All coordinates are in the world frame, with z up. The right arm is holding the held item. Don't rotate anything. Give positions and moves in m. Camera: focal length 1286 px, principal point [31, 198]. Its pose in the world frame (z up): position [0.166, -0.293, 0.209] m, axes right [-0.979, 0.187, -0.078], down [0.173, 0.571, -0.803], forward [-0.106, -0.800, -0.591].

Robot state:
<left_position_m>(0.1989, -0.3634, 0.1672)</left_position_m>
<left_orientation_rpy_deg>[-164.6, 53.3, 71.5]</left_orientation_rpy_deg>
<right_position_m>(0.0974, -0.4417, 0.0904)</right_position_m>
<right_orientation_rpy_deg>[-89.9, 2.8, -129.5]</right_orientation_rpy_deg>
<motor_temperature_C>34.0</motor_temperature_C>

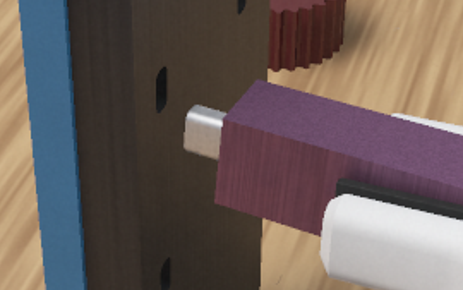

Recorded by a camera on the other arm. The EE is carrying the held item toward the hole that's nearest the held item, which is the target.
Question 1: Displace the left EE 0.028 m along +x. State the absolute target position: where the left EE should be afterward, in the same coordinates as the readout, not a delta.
(0.2269, -0.3634, 0.1672)

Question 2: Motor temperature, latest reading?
34.0 C
